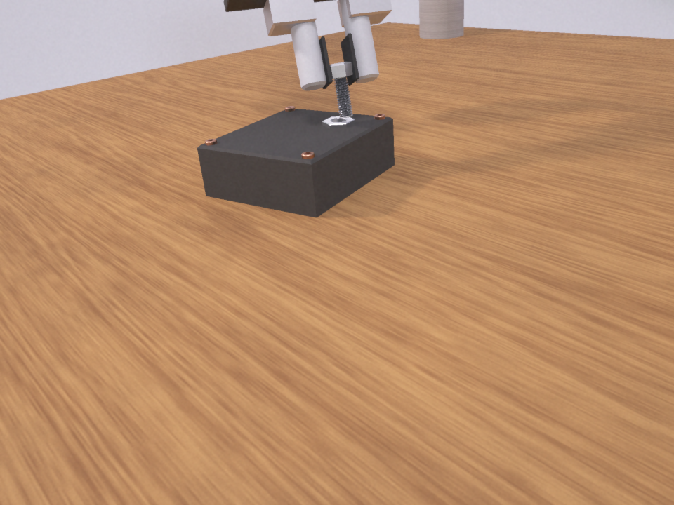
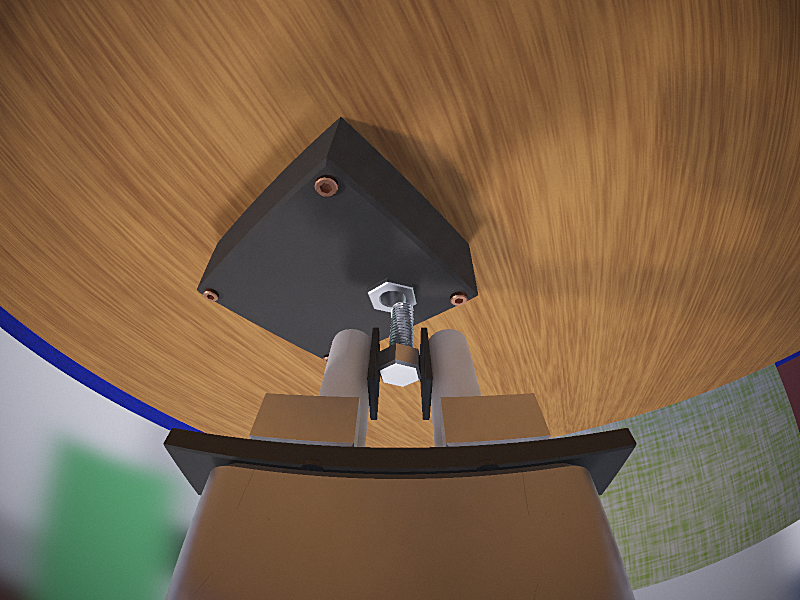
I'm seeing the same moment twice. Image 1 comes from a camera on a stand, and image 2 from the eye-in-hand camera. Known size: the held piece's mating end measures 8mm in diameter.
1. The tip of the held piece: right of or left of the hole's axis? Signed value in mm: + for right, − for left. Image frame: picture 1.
4.4

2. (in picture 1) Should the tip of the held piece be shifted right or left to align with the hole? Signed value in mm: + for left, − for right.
4.4

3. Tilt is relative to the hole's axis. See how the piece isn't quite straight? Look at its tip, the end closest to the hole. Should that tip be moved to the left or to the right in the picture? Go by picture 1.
Left

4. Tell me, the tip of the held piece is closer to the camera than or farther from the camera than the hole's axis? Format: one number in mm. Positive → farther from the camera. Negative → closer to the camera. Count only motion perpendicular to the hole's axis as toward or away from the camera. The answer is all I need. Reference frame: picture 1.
-2.0

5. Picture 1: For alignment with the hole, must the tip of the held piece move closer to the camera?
No

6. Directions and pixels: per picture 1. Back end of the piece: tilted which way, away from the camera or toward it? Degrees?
Away from the camera, 7.7°
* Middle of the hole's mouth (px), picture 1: [338, 119]
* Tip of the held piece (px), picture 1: [346, 116]
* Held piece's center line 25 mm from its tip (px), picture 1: [339, 70]
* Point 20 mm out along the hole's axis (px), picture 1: [335, 83]
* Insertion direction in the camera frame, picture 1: [0.07, 0.89, 0.46]
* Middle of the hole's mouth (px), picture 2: [392, 299]
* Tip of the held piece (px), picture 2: [402, 309]
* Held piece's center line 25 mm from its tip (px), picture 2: [399, 365]
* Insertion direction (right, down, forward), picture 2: [0.00, -0.79, 0.62]
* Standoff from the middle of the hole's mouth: 1.9 mm
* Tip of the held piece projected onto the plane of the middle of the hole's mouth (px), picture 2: [402, 304]
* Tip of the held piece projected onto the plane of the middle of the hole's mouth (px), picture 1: [346, 120]

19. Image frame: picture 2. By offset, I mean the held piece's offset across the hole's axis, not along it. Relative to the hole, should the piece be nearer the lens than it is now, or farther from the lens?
Nearer
